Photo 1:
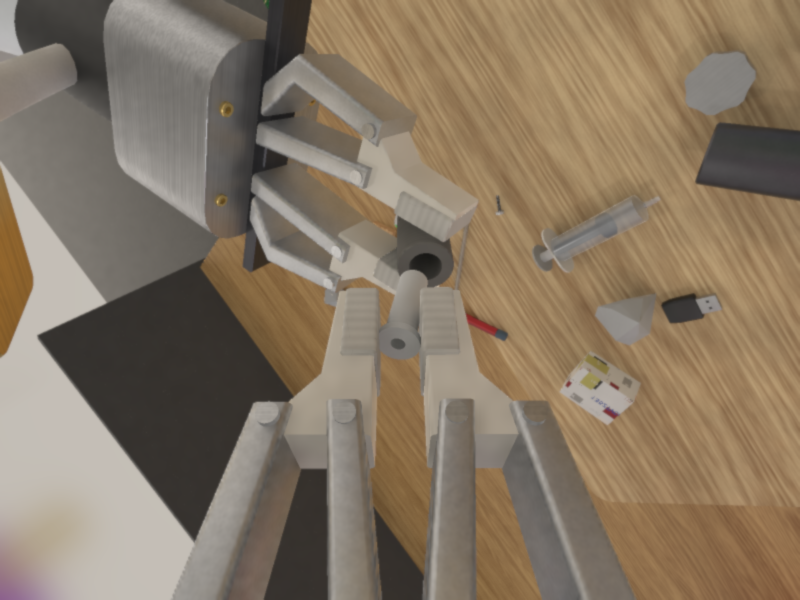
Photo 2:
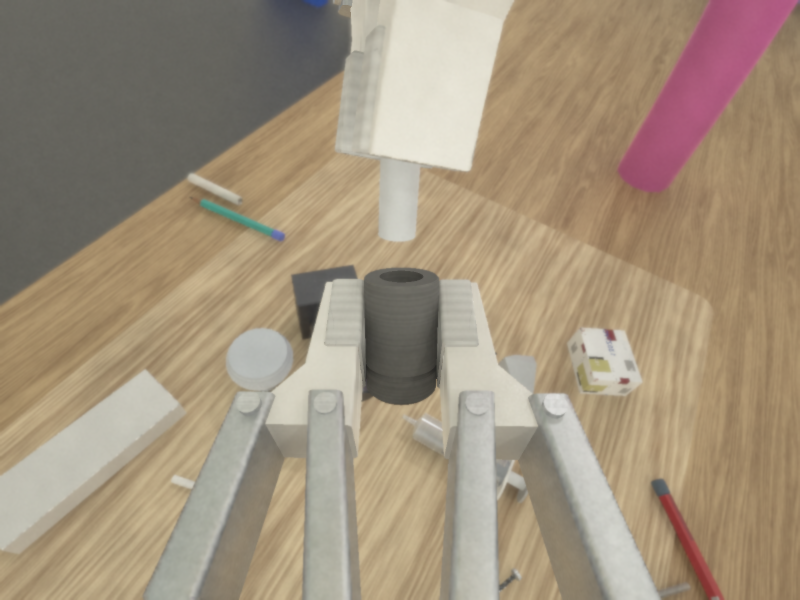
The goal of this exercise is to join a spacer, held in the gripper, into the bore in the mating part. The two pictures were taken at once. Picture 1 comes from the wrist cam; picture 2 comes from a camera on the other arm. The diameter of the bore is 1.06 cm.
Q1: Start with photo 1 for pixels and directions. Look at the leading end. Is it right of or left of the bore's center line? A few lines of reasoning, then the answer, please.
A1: Leading end at (413, 281), bore at (425, 266)
Gap along the axis ≈ 10.8 mm
Pushed straight in, it lands at (412, 260)
Its miss has a component of 12.4 px left
Scale that way ≈ 3.17 px/mm
Offset = 12.4 / 3.17 = 3.9 mm
So: Left
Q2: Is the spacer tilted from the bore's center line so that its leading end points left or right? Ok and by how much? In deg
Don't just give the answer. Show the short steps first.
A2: Leading end at (413, 281)
20 mm back along its center line: (402, 327)
If it were straight, that would be at (415, 328)
The difference has a component of 13.6 px left
At about 3.85 px/mm, that's 13.6 / 3.85 = 3.5 mm
Its tail end leans asin(3.5 / 20) = 10° that way, so its leading end points right
So: Right, 10°
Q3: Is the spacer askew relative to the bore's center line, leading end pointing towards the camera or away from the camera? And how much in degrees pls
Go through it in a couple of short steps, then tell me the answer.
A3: Leading end at (413, 281)
20 mm back along its center line: (402, 327)
If it were straight, that would be at (415, 328)
The difference has a component of 1.1 px towards the camera
At about 2.82 px/mm, that's 1.1 / 2.82 = 0.4 mm
Its tail end leans asin(0.4 / 20) = 1° that way, so its leading end points away from the camera
So: Away, 1°
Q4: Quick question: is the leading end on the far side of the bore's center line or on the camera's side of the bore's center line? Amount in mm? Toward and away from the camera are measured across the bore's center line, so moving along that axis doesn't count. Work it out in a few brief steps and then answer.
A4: Photo 1: leading end at (413, 281), bore at (425, 266)
Photo 2: leading end at (396, 234), bore at (401, 276)
Let g be the gap along the axis, d the offset away from photo 1's camera, and s the offset to the right in photo 1
s ≈ -3.9 mm
In photo 1 it looks 4.0 mm out along the axis: 0.58 g + 0.81 d + 0.02 s = 4.0
In photo 2 it looks 9.2 mm out along the axis: 0.96 g + 0.1 d + 0.25 s = 9.2
Solving: g = 10.9 mm, d = -2.8 mm
So: Camera's side, 2.8 mm
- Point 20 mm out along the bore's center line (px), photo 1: (429, 307)
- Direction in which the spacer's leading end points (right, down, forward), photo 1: [0.18, -0.62, 0.76]
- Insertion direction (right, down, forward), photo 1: [0.00, -0.63, 0.77]
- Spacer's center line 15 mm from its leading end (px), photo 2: (400, 165)
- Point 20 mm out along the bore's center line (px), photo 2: (401, 190)
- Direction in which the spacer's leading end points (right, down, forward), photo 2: [-0.04, 0.88, 0.47]
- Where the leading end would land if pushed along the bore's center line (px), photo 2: (396, 281)
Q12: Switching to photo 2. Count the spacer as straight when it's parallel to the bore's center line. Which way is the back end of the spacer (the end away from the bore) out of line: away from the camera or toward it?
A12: Toward it
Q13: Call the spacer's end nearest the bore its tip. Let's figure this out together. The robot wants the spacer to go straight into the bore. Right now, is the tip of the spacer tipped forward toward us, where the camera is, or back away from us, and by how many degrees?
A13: Back away from us, 10 degrees.
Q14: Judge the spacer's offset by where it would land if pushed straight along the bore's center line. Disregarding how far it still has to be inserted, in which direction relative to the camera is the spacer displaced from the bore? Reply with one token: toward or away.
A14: toward
